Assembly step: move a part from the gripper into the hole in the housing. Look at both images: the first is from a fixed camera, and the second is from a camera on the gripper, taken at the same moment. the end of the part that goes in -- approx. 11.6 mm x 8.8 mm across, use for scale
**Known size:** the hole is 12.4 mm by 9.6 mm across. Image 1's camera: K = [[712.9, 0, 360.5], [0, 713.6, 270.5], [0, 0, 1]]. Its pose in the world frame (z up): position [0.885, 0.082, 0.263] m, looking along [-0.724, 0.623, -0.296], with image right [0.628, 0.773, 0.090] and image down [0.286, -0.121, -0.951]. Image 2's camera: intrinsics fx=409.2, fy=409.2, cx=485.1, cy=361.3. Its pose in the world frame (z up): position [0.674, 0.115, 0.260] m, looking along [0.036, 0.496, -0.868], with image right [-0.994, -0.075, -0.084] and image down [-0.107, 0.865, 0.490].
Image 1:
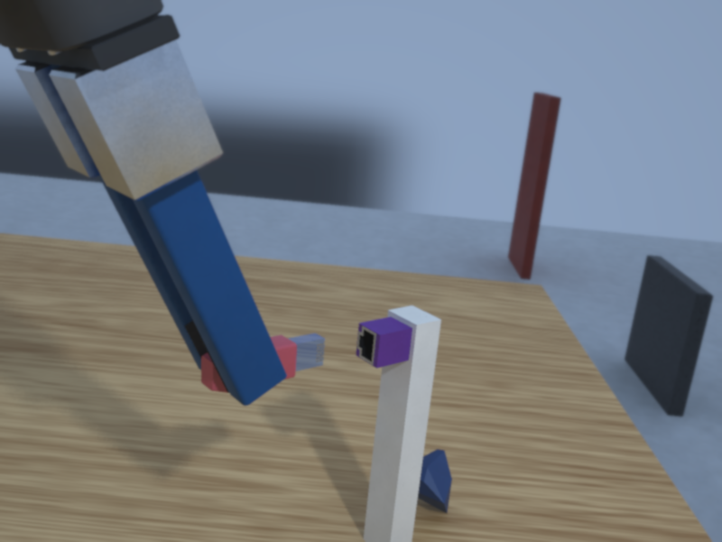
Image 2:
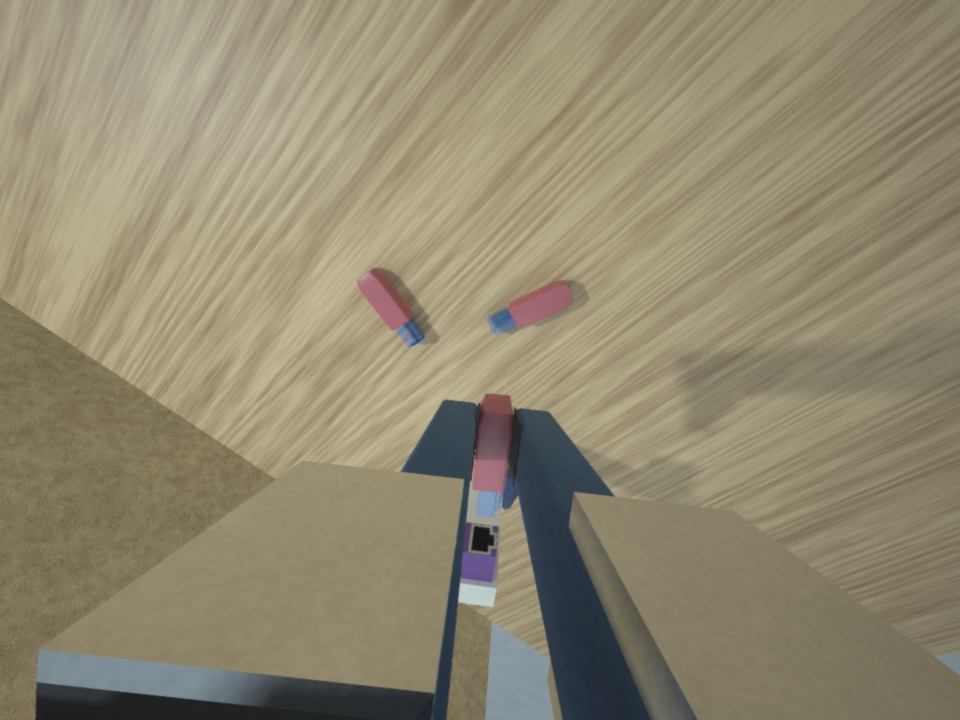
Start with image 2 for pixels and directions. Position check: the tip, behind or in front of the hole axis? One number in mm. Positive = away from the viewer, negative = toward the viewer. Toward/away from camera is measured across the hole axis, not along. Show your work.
Image 2: tip at [485, 504], hole at [480, 538]
Image 1: tip at [319, 348], hole at [367, 345]
Let g be the gap along the axis, d the offset away from image 2's camera, and s the offset to the right in image 2
s ≈ 0.0 mm
In image 2 it looks 12.6 mm out along the axis: 0.6 g + 0.8 d = 12.6
In image 1 it looks -2.9 mm across the axis (down is positive): 0.86 d - 0.52 s = -2.9
Solving: g = 25.5 mm, d = -3.4 mm
Answer: -3.4
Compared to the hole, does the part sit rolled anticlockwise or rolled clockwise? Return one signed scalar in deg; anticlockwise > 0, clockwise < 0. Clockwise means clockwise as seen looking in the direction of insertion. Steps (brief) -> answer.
Across its tip, its midline runs from [474, 503] to [496, 505]
Matched to the hole, that would run from [474, 503] to [496, 506]
So it's rolled about 2° anticlockwise
Answer: +2
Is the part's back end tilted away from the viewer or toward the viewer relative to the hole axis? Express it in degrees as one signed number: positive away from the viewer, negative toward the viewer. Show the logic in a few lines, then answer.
Tip at [485, 504]
50 mm back along its center line: [497, 403]
If it were straight, that would be at [500, 403]
The difference has a component of 1.1 px toward the viewer
At about 1.72 px/mm, that's 1.1 / 1.72 = 0.6 mm
Its back end leans asin(0.6 / 50) = 1° that way, so its tip points away from the viewer
Answer: -1
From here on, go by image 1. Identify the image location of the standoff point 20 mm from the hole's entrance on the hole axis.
[329, 354]
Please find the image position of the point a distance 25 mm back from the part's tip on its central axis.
[266, 360]
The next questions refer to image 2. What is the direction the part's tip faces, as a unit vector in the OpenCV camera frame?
[-0.08, 0.86, 0.51]
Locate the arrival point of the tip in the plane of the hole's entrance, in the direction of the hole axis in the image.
[479, 545]
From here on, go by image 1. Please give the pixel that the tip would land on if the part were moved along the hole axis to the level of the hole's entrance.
[368, 338]
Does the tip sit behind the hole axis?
no
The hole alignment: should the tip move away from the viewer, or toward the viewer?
away
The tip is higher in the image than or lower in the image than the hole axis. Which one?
higher
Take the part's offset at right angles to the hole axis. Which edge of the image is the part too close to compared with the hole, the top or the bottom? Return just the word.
top
